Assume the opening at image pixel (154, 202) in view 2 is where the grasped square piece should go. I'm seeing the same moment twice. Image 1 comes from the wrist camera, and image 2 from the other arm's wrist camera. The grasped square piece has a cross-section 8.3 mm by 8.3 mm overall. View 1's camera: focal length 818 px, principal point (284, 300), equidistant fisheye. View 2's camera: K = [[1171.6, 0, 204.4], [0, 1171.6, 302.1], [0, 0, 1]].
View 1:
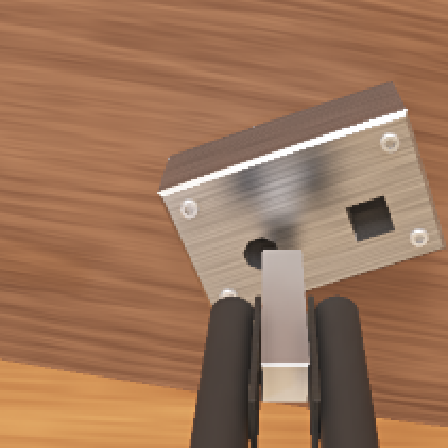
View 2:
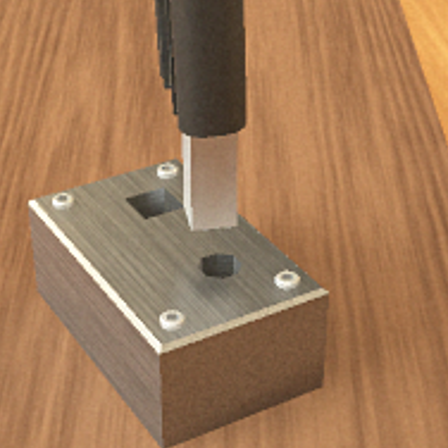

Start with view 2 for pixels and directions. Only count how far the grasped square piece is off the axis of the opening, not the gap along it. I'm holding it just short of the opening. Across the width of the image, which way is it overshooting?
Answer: To the right.

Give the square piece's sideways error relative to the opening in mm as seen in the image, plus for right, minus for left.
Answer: +10 mm

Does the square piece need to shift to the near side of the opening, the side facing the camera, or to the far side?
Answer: far

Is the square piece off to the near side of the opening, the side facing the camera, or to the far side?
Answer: near

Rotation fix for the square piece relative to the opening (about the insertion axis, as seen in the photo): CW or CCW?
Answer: CCW

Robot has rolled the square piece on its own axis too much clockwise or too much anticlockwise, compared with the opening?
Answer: clockwise
